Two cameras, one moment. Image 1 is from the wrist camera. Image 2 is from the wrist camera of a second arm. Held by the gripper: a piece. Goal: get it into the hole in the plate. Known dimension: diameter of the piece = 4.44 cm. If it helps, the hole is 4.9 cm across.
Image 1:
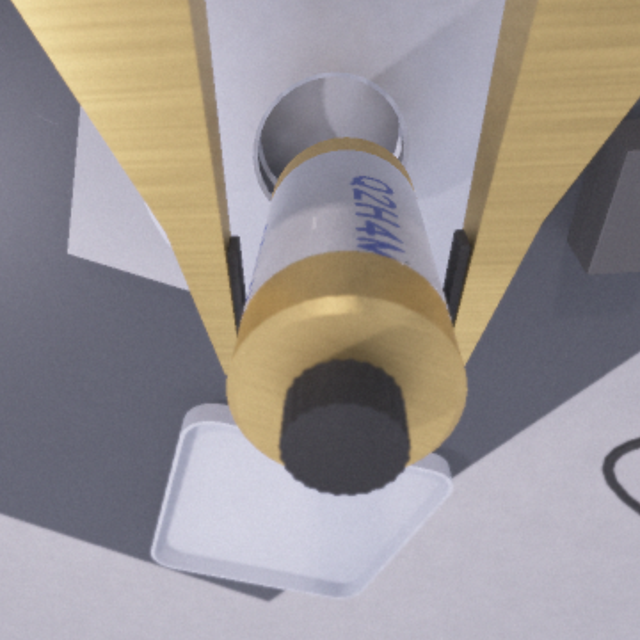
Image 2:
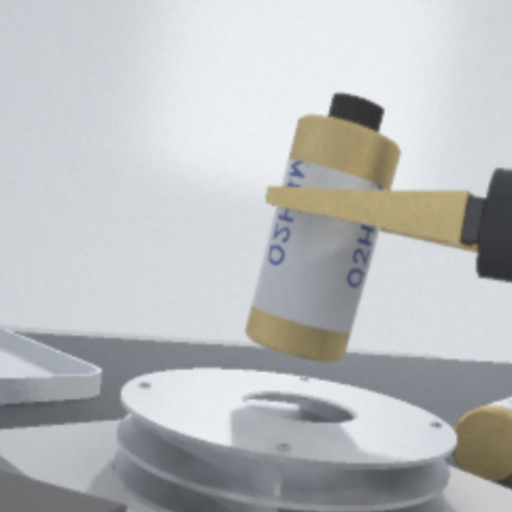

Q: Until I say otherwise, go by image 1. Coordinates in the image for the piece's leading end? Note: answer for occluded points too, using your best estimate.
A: (341, 210)

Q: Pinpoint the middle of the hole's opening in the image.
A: (329, 157)

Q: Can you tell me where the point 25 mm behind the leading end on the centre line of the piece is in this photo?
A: (342, 245)

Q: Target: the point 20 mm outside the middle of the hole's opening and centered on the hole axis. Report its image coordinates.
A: (330, 184)

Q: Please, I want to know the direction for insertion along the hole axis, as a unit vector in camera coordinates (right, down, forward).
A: [0.07, -0.71, 0.70]

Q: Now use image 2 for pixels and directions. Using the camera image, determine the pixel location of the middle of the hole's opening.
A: (300, 406)

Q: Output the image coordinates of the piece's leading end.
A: (294, 348)

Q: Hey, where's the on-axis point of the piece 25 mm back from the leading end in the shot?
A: (308, 292)

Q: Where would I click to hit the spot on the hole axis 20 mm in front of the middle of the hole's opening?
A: (307, 362)

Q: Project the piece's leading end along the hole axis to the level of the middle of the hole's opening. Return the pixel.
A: (285, 404)

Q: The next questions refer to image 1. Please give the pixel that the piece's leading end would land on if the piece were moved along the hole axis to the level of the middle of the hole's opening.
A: (339, 175)

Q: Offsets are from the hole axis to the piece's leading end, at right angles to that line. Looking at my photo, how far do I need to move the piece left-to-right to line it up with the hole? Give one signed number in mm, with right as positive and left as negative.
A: -3.0 mm

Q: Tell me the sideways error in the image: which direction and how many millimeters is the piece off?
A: Right, 3.0 mm

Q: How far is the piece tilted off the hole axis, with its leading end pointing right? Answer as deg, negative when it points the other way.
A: 1

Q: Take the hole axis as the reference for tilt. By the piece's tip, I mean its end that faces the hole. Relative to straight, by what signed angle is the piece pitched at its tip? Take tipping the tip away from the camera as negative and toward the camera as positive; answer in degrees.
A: -6°

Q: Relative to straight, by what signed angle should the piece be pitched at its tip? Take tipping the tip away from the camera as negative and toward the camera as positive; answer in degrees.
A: +6°

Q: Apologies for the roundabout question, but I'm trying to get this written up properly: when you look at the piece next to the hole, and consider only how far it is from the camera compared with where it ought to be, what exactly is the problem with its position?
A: It's too far from the camera

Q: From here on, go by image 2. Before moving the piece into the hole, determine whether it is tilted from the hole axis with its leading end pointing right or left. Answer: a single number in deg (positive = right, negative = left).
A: -6

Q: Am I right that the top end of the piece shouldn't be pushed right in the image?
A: Yes
